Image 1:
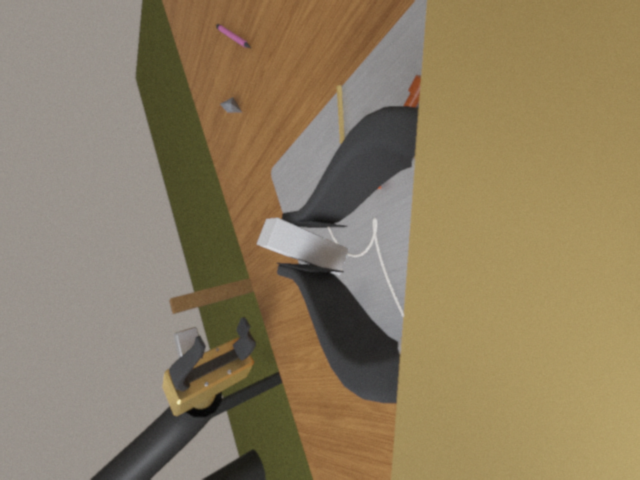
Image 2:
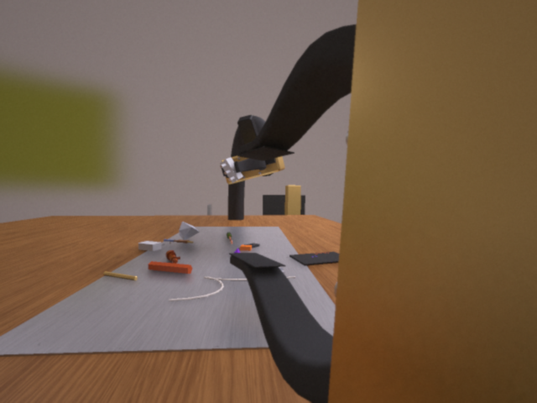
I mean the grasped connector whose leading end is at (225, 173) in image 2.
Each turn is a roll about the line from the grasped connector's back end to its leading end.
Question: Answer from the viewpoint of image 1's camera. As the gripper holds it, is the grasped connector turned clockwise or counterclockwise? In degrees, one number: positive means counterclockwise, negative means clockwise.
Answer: -17
